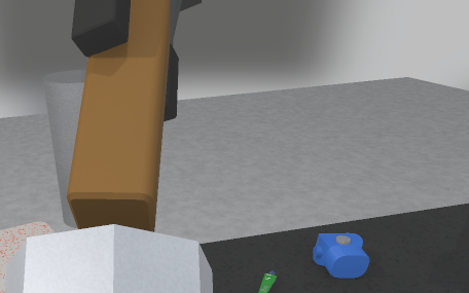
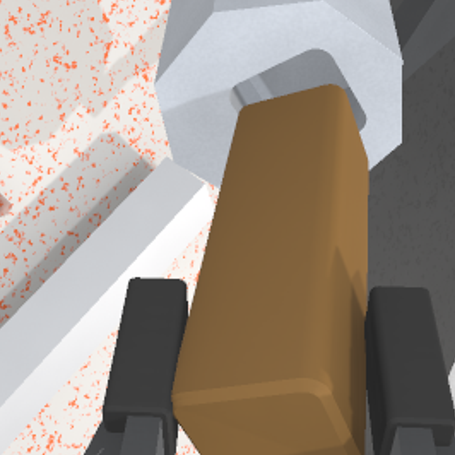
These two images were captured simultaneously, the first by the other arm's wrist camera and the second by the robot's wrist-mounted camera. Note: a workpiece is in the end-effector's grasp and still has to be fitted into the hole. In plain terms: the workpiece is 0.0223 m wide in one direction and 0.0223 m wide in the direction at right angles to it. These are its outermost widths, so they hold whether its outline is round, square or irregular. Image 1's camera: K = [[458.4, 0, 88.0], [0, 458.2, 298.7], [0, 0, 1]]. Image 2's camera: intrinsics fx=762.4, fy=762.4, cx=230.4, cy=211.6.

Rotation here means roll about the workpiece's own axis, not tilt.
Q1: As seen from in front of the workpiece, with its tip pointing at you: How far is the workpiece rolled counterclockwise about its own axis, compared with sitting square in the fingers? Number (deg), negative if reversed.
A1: -21.7

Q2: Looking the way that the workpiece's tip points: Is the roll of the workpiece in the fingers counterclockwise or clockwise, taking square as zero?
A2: counterclockwise

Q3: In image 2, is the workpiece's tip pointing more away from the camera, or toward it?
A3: away
